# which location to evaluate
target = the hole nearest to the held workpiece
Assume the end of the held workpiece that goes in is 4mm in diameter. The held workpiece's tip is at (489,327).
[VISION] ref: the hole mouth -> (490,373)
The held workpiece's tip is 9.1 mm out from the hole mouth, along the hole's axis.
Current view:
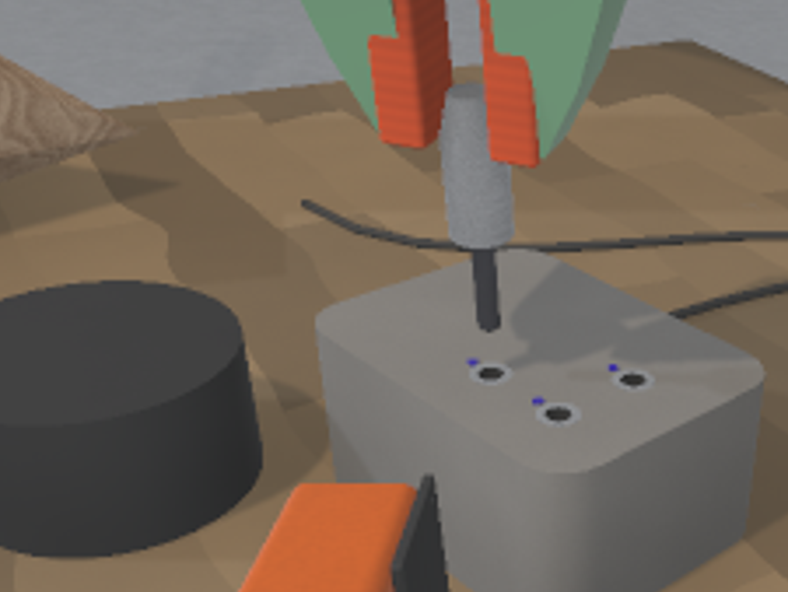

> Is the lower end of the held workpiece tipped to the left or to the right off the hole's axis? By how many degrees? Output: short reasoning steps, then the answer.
Lower end at (489,327)
30 mm back along its center line: (476,163)
If it were straight, that would be at (483,157)
The difference has a component of 7.6 px to the left
At about 6.44 px/mm, that's 7.6 / 6.44 = 1.2 mm
Its top leans asin(1.2 / 30) = 2° that way, so its lower end points to the right
So: 2 deg right
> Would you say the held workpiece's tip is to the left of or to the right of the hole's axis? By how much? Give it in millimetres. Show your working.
Lower end at (489,327), hole at (490,373)
Gap along the axis ≈ 9.1 mm
Pushed straight in, it lands at (490,373)
Its miss has a component of 0.0 px to the right
Scale that way ≈ 5.68 px/mm
Offset = 0.0 / 5.68 = 0.0 mm
So: 0.0 mm
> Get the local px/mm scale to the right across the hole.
5.7
